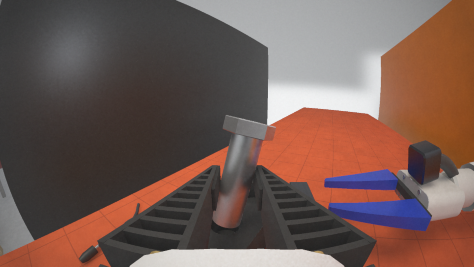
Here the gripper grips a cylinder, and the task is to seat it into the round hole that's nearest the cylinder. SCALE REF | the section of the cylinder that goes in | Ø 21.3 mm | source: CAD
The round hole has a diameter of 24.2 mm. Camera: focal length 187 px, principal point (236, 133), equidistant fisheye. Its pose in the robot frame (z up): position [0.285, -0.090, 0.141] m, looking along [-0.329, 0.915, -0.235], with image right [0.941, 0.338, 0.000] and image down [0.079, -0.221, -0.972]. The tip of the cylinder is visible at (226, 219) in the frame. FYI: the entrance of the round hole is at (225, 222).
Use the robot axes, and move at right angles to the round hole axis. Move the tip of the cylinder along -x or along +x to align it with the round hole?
-x
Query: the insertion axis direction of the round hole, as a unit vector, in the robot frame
[0.00, 0.00, -1.00]
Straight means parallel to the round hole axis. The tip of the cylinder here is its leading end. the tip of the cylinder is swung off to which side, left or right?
left
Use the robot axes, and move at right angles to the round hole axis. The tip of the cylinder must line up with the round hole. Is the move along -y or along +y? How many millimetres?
6 mm +y
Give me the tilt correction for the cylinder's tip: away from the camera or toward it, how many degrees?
Away from the camera, 7°
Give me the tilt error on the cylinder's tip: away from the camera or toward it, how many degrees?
Toward the camera, 7°
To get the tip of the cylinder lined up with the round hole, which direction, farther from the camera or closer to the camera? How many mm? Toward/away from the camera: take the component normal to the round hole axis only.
7 mm farther
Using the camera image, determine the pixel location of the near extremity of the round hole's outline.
(225, 232)
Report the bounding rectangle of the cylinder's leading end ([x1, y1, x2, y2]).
[212, 212, 240, 228]
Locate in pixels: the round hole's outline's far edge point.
(224, 213)
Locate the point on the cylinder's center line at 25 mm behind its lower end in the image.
(233, 190)
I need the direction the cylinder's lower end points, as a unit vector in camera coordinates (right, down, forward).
[-0.23, 0.97, 0.09]
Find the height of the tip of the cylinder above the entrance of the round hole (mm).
9
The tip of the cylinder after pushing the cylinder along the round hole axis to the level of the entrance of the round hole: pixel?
(226, 228)
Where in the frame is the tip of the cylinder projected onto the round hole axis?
(224, 214)
